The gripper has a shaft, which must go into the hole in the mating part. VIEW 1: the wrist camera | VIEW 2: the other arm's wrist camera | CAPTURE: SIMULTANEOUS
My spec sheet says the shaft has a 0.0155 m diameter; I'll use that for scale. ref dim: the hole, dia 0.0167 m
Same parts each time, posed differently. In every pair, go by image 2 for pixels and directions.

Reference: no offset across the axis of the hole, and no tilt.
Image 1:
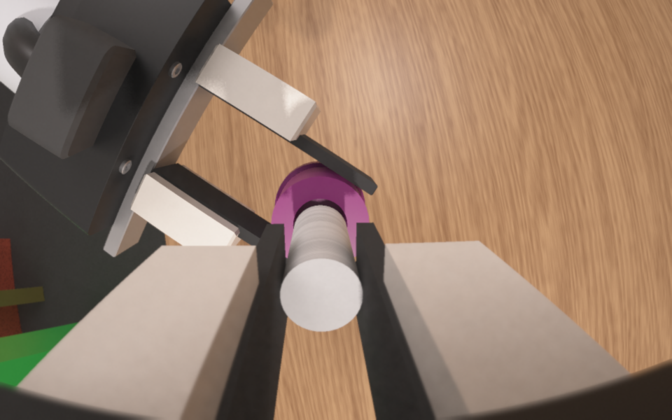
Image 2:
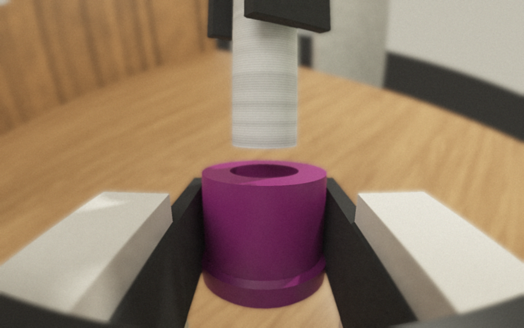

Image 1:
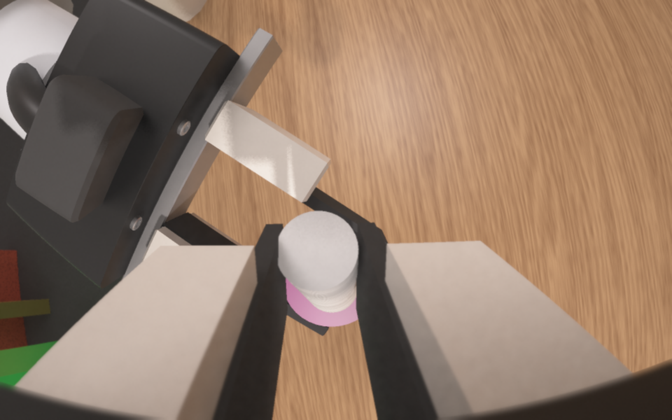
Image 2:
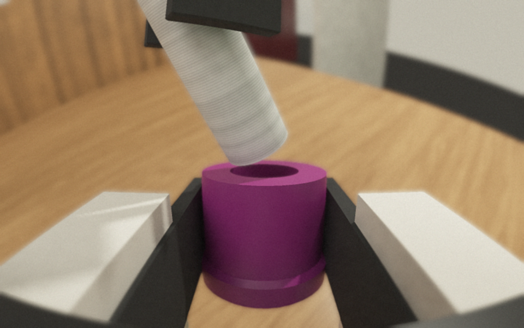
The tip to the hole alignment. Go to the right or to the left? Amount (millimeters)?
Right, 1.7 mm
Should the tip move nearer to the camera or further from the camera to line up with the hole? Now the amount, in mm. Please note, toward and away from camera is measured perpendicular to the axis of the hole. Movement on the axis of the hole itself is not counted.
Further, 1.2 mm
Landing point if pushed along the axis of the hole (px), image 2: [257, 171]
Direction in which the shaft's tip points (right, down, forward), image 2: [0.40, 0.76, 0.51]

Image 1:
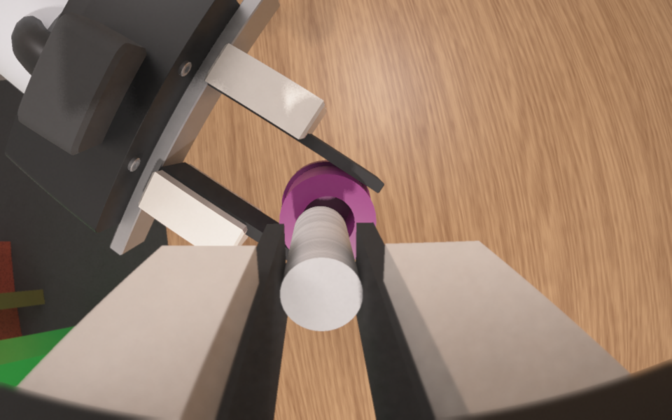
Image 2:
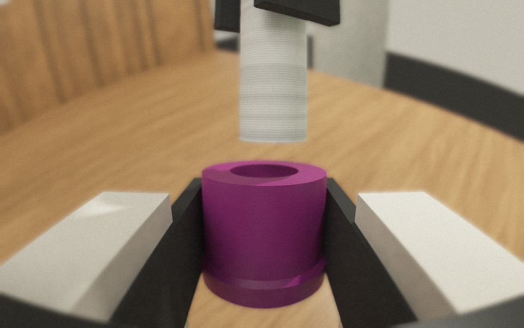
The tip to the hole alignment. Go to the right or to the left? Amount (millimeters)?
Left, 2.0 mm
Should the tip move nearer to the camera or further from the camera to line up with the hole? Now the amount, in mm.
Further, 1.5 mm
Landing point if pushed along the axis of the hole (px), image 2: [272, 171]
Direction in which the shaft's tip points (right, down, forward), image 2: [-0.01, 0.98, 0.19]

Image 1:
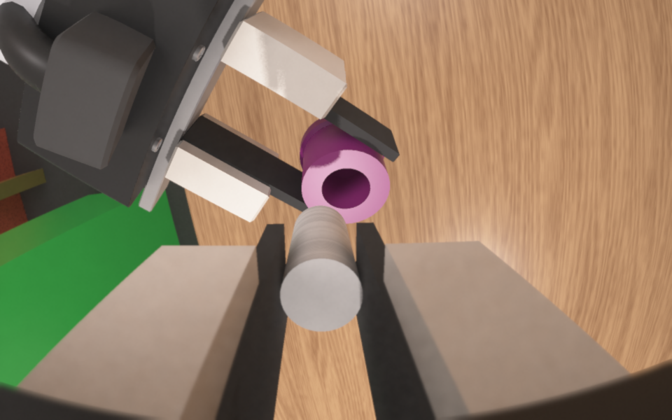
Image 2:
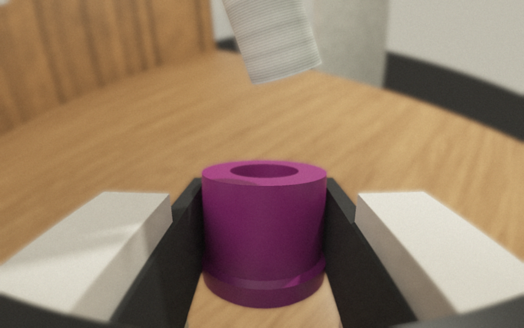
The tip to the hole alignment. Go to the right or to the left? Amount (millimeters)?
Left, 4.8 mm
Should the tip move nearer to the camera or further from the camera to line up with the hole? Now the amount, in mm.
Further, 7.7 mm
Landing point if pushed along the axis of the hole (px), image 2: [285, 177]
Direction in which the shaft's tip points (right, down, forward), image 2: [0.32, 0.86, 0.39]

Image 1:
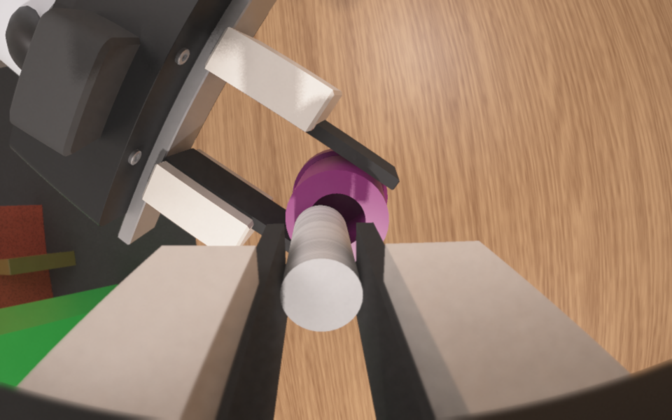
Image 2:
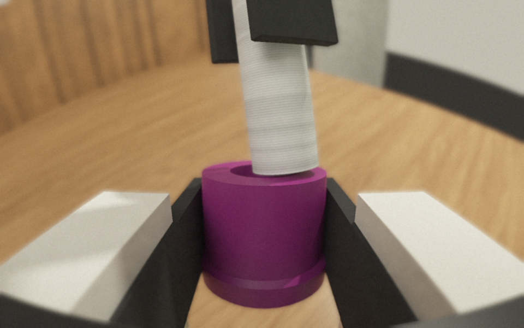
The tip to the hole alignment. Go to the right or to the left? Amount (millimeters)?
Left, 5.1 mm
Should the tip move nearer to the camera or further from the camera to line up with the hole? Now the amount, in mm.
Further, 2.2 mm
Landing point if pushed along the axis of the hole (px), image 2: [285, 172]
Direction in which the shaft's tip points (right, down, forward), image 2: [0.12, 0.98, 0.16]

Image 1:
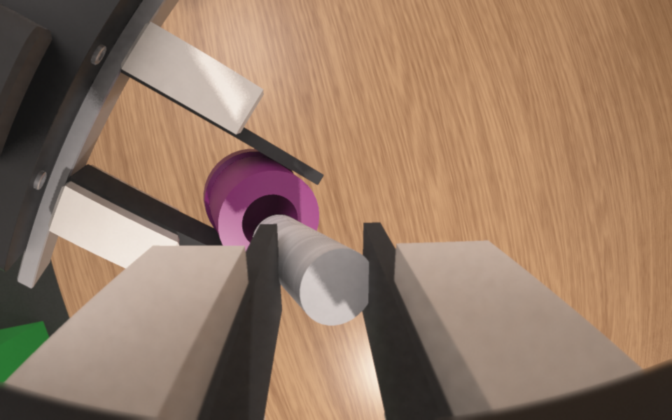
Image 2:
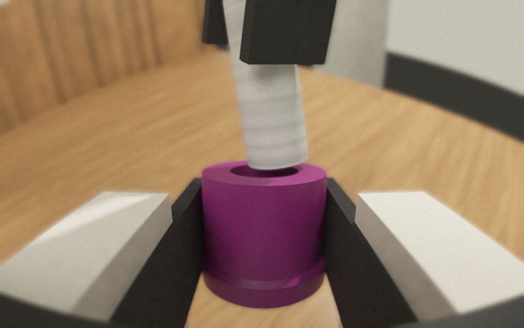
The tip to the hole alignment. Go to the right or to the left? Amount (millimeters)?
Left, 3.4 mm
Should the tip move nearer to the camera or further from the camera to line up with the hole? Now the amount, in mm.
Nearer, 4.5 mm
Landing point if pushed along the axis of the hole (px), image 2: [278, 166]
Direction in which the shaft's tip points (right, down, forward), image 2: [0.14, 0.95, 0.28]
